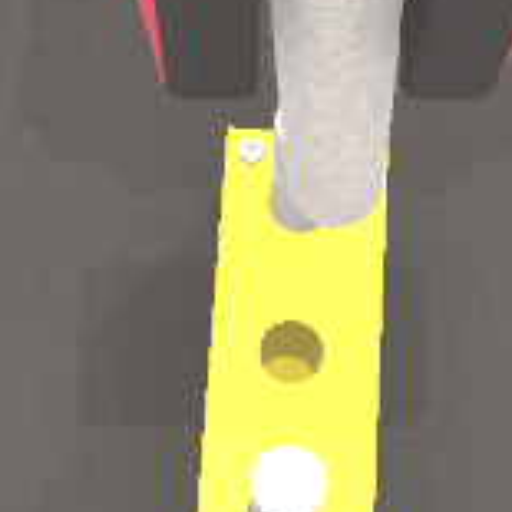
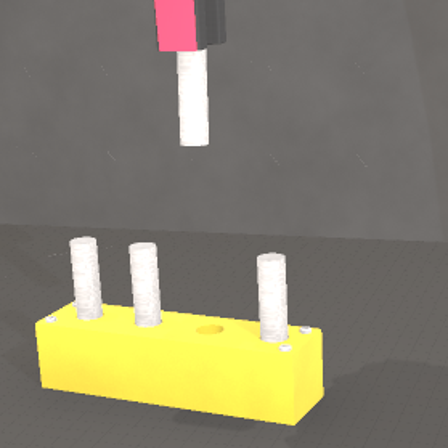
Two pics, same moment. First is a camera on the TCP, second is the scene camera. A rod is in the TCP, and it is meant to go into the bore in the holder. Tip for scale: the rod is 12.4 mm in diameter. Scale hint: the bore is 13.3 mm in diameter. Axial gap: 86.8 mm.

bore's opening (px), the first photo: [291, 351]
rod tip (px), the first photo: [335, 182]
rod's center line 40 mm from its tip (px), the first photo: [336, 14]
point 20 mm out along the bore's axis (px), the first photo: [295, 323]
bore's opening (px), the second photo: [209, 329]
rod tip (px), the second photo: [194, 144]
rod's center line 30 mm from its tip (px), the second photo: [192, 74]
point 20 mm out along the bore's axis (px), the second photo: [207, 288]
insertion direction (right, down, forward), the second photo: [0.05, 0.95, 0.31]
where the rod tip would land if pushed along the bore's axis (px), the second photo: [206, 331]
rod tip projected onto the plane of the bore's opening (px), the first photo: [302, 355]

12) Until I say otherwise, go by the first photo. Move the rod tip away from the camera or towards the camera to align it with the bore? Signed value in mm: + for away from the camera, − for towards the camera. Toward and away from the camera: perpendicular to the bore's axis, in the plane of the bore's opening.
+0.4

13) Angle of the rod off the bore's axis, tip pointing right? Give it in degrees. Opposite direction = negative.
+4.0

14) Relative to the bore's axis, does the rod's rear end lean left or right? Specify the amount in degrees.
left, 4.0 degrees

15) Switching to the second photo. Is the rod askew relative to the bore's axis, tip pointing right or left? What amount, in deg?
left, 1.5 degrees
